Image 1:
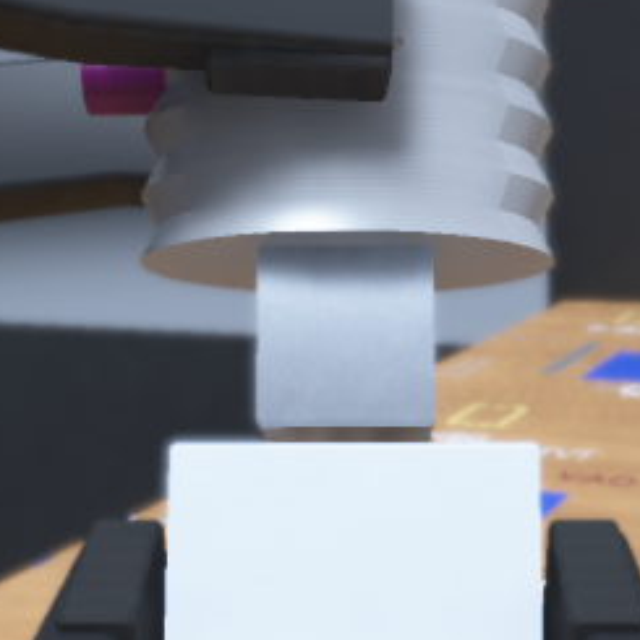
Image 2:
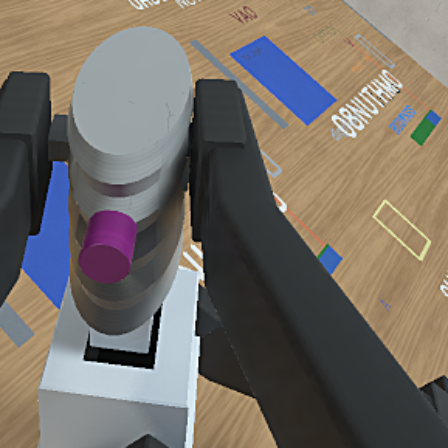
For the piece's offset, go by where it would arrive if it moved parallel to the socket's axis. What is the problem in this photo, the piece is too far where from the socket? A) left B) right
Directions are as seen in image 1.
A

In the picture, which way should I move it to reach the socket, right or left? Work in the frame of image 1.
right

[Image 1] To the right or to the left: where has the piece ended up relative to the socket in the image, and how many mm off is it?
To the left, 1.1 mm
